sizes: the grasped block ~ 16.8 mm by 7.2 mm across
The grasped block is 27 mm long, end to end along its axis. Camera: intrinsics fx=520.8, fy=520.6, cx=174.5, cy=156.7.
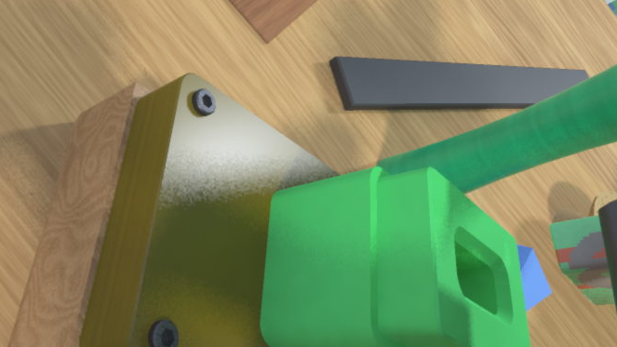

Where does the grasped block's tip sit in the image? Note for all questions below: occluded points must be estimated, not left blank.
[572, 266]

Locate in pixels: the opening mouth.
[485, 277]

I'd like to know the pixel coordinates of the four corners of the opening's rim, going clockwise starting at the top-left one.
[458, 233], [504, 268], [510, 317], [462, 287]

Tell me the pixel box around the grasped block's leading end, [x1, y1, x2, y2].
[546, 220, 596, 308]

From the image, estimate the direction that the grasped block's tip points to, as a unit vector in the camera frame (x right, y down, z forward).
[-0.68, 0.29, 0.67]

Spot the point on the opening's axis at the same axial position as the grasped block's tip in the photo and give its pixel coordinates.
[580, 270]

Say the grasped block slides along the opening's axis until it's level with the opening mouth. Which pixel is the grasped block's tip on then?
[474, 273]

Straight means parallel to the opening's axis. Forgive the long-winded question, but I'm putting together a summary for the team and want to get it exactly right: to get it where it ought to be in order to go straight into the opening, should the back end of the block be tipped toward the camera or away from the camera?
Toward

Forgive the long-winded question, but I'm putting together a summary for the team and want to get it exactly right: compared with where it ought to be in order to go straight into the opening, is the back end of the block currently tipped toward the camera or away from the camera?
Away

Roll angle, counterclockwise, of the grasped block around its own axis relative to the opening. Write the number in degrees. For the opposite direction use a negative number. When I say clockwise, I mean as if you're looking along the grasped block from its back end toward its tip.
-1

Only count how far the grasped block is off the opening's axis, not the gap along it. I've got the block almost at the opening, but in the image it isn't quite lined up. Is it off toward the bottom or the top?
top

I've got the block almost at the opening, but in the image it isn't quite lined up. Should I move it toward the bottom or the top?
bottom

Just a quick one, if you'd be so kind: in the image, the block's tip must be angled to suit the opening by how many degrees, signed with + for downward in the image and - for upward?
-3°

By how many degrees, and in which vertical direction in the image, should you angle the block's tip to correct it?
3° up

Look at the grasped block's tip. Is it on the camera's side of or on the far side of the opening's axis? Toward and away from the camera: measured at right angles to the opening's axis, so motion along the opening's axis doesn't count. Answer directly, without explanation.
Camera's side

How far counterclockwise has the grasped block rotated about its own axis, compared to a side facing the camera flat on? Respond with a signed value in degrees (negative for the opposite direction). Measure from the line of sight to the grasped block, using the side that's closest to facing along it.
-20
